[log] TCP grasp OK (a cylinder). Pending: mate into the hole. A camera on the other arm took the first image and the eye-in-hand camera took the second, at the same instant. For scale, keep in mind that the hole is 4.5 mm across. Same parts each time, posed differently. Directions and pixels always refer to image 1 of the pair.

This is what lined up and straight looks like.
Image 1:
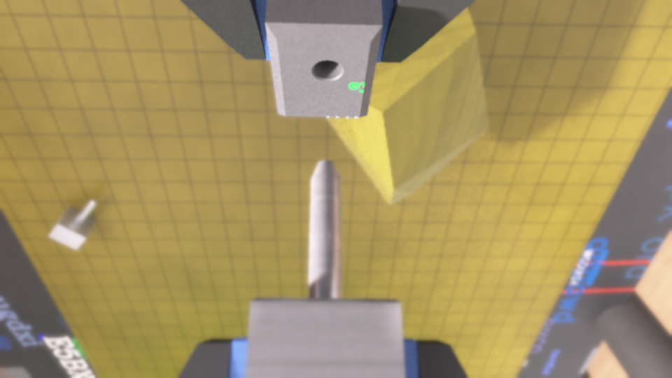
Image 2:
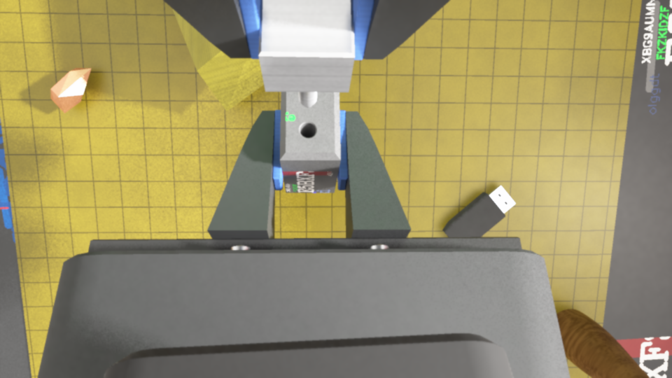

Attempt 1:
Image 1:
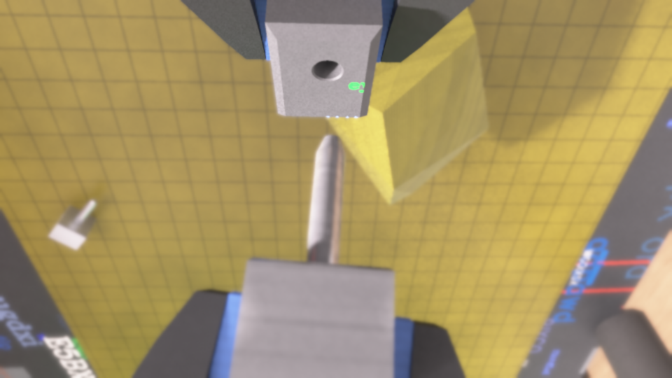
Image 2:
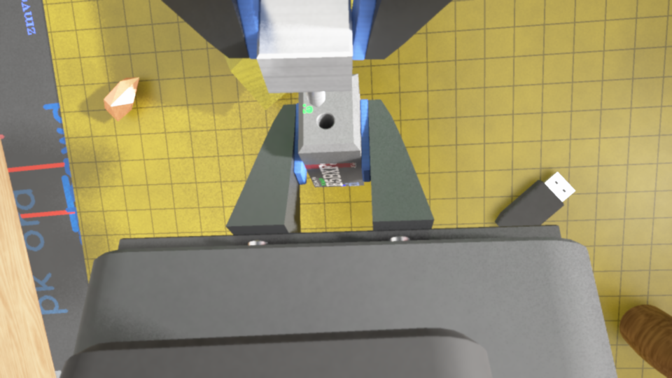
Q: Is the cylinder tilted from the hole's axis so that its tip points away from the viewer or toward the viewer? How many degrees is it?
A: 0 deg

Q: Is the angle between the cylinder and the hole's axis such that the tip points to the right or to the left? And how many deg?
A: right, 4 deg

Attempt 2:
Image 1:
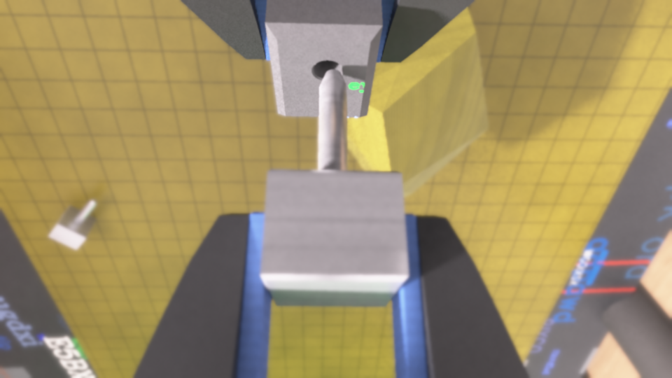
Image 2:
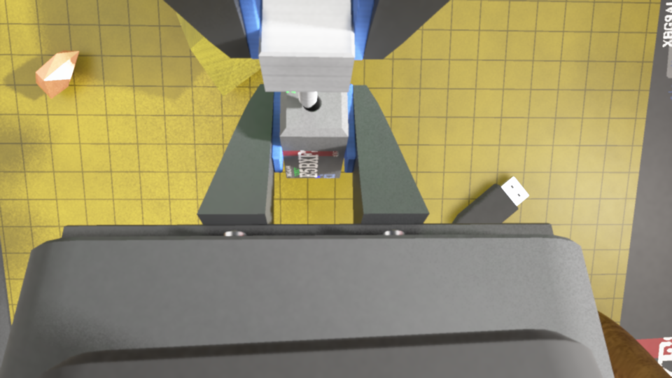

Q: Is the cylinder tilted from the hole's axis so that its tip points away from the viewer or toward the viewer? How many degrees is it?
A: 0 deg

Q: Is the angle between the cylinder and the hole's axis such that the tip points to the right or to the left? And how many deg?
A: 0 deg

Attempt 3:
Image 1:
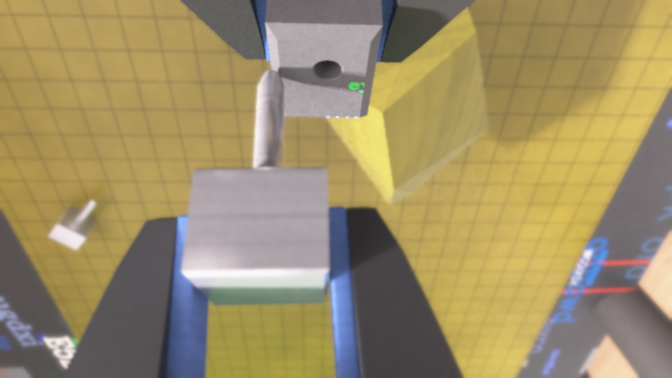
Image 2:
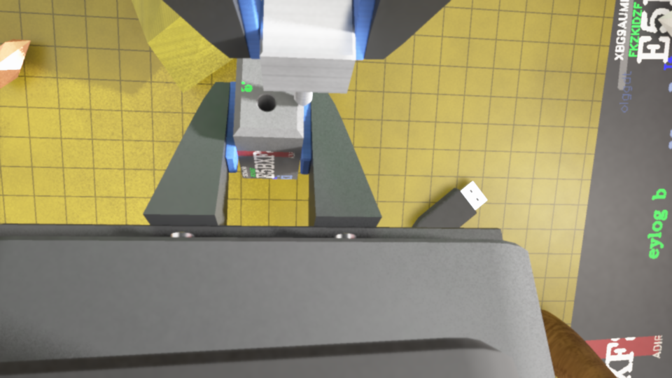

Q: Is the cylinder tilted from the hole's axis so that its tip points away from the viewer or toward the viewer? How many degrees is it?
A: away, 1 deg

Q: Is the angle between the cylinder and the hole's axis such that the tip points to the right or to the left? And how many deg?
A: left, 2 deg

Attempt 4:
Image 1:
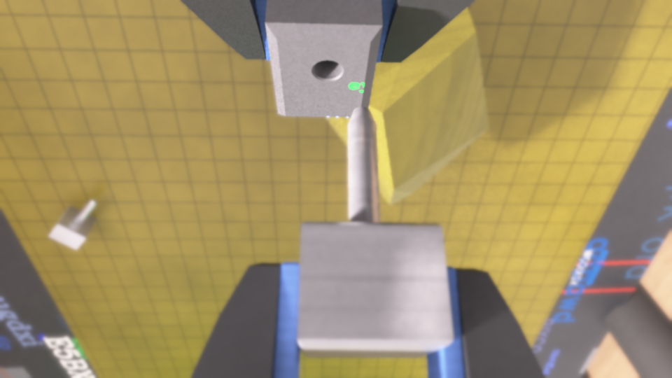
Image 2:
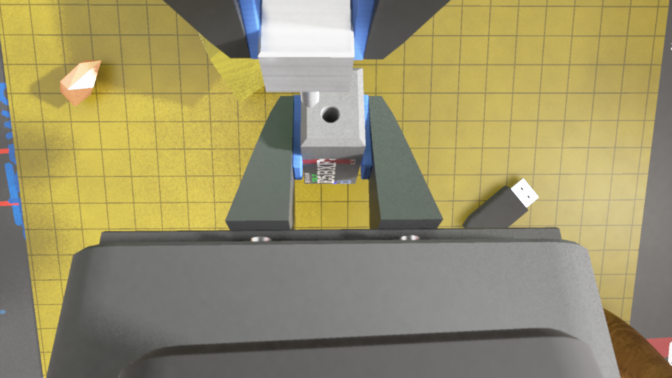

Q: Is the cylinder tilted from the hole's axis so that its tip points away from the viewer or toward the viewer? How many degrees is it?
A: 0 deg

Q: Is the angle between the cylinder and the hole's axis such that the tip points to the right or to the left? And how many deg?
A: 0 deg

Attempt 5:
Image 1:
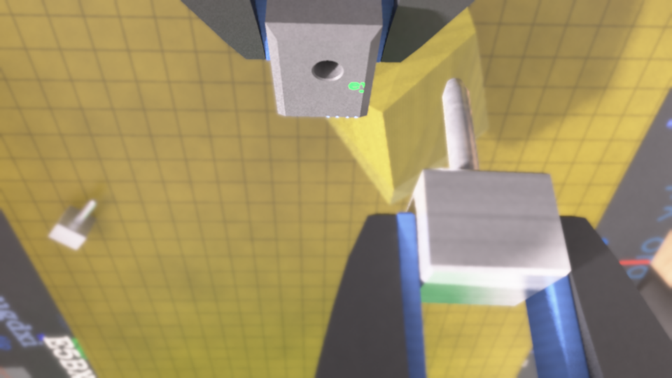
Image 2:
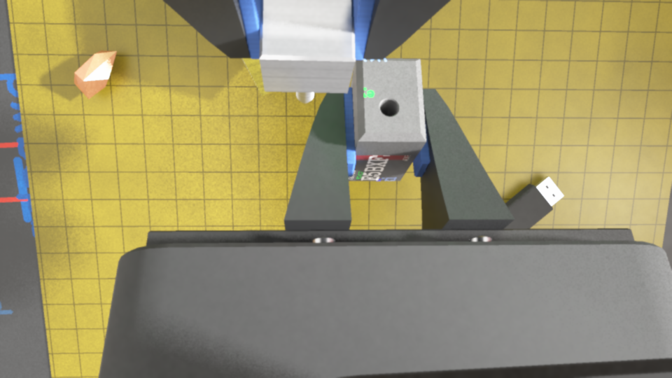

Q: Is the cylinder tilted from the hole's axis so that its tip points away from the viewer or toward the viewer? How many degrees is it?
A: away, 2 deg

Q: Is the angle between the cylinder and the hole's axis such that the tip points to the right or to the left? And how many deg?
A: right, 1 deg
